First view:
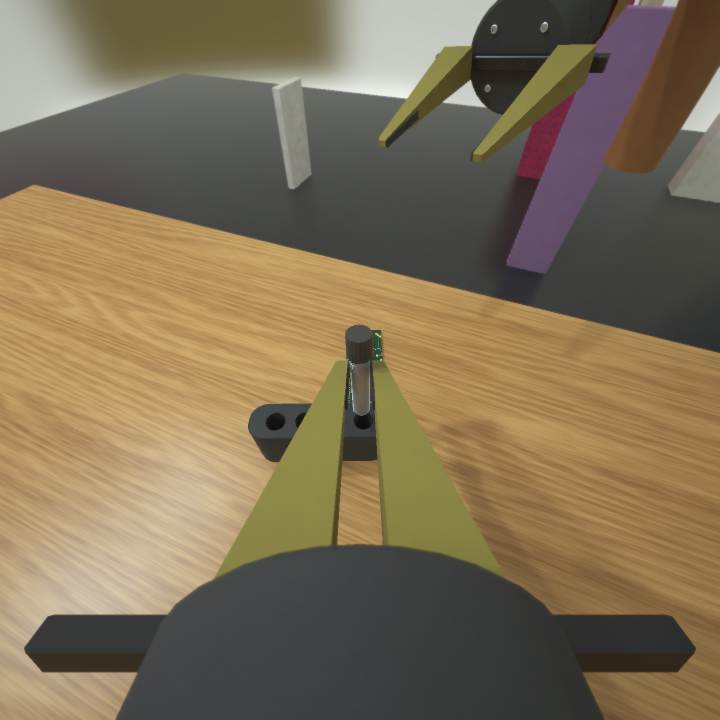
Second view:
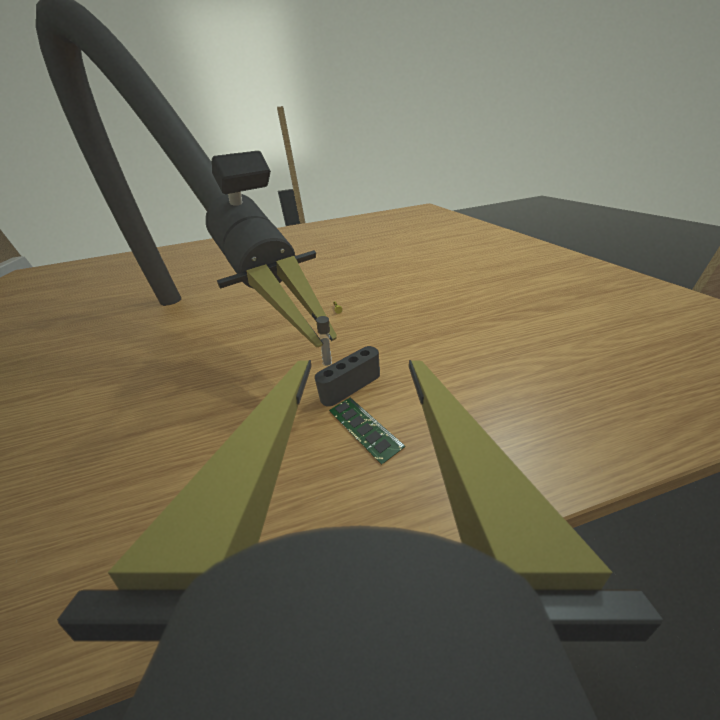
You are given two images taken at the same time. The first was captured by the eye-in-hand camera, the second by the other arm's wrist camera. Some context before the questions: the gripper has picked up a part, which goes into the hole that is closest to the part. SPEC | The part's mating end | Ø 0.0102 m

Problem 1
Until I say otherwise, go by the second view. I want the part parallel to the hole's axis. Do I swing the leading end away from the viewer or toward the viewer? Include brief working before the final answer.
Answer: If it were straight, the part would be seen about 53° from end-on
It's seen about 48° from end-on
Its tail end leans 53 - 48 = 5° toward the viewer, so its leading end points away from the viewer
Answer: toward
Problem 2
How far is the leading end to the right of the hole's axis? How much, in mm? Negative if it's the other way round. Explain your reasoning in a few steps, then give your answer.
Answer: Leading end at [327, 363], hole at [328, 373]
Gap along the axis ≈ 13.5 mm
Pushed straight in, it lands at [329, 372]
Its miss has a component of 1.1 px to the right
Scale that way ≈ 0.88 px/mm
Offset = 1.1 / 0.88 = 1.2 mm
Answer: 1.2
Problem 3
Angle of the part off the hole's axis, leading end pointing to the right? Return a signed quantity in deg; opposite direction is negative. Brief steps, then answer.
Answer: Leading end at [327, 363]
50 mm back along its center line: [323, 326]
If it were straight, that would be at [319, 324]
The difference has a component of 3.5 px to the right
At about 1.0 px/mm, that's 3.5 / 1.0 = 3.5 mm
Its tail end leans asin(3.5 / 50) = 4° that way, so its leading end points to the left
Answer: -4
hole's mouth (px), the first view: [363, 420]
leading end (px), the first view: [361, 408]
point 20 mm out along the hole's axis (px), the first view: [363, 403]
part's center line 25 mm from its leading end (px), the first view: [360, 381]
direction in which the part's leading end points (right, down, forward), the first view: [0.03, 0.70, 0.71]
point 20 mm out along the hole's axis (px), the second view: [325, 359]
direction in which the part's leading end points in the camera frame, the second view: [0.01, 0.75, 0.66]
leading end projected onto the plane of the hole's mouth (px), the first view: [361, 419]
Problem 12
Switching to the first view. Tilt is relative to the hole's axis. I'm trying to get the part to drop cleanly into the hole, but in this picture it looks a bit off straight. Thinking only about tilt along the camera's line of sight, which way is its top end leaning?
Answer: Away from the camera
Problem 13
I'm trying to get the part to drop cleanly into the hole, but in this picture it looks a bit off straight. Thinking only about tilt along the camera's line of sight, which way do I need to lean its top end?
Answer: Toward the camera
